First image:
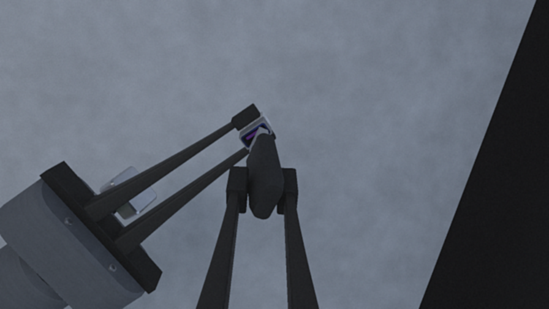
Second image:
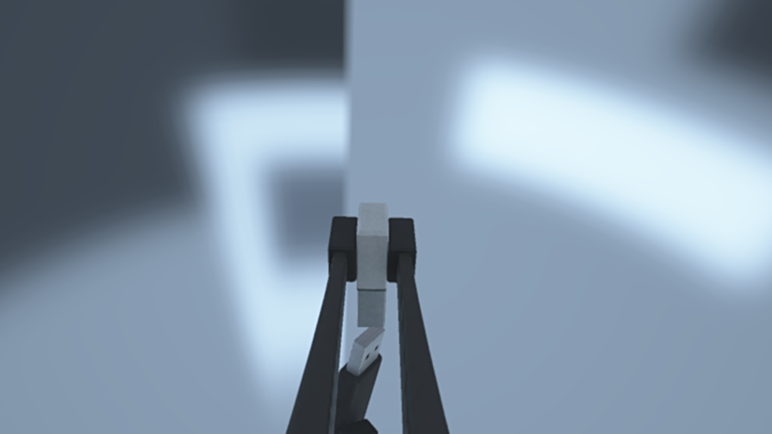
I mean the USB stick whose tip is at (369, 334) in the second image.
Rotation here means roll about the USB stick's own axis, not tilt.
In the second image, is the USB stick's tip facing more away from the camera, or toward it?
Toward
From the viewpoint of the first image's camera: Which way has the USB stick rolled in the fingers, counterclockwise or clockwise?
Clockwise
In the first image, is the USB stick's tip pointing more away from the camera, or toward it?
Away
